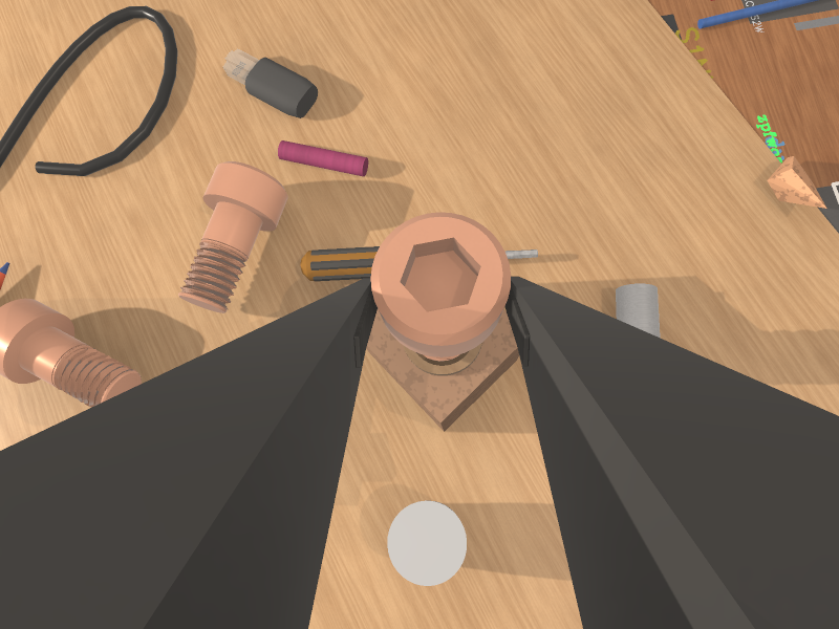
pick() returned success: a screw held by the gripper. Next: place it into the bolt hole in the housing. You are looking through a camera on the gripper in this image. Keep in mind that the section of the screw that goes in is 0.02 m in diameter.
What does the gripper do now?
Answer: It's lined up and straight, so push it straight in.
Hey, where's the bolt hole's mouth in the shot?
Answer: (442, 334)
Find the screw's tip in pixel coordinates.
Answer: (441, 331)
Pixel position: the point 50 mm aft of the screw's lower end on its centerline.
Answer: (440, 284)
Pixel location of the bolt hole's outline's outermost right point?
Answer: (474, 333)
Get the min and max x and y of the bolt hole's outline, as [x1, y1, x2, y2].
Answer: [410, 303, 473, 365]
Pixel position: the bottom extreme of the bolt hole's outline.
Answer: (442, 365)
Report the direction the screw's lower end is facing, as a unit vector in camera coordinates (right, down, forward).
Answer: [0.04, 0.25, 0.97]
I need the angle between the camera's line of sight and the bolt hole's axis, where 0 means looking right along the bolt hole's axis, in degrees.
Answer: 13.2°
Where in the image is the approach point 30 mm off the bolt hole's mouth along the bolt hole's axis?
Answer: (439, 309)
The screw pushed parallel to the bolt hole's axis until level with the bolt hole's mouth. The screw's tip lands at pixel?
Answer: (441, 334)
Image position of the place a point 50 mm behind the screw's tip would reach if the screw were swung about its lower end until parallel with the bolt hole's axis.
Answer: (434, 281)
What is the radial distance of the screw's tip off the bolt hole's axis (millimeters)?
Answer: 0 mm
